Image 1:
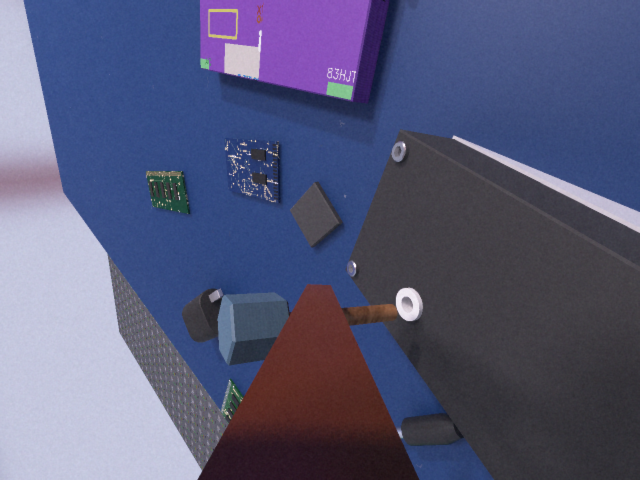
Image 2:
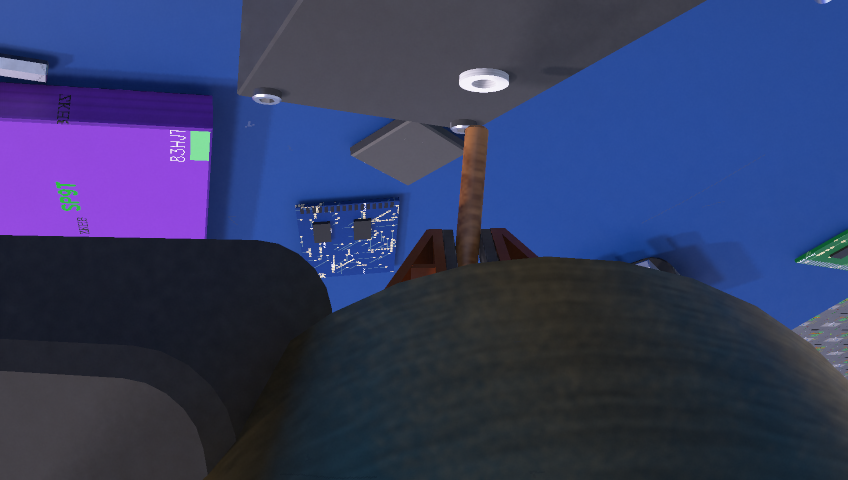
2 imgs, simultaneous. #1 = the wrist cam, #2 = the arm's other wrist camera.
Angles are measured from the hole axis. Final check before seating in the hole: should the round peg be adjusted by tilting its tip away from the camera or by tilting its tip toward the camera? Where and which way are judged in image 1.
It should be adjusted by tilting its tip 2° toward the camera.
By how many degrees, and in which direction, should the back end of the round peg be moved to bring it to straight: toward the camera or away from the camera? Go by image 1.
2°, away from the camera
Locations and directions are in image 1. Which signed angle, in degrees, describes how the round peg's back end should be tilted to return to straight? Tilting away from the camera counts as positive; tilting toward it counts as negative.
+2°
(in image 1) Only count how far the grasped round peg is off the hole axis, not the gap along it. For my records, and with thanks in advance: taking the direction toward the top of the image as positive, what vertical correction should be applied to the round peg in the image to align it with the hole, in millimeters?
+1.4 mm
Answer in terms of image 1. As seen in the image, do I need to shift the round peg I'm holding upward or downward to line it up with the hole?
upward
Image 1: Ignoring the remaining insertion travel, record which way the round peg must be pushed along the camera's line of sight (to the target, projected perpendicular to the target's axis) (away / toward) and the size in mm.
Away, 6.0 mm
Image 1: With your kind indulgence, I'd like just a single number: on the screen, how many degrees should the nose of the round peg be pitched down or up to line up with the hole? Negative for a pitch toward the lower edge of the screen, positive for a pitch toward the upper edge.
+3°
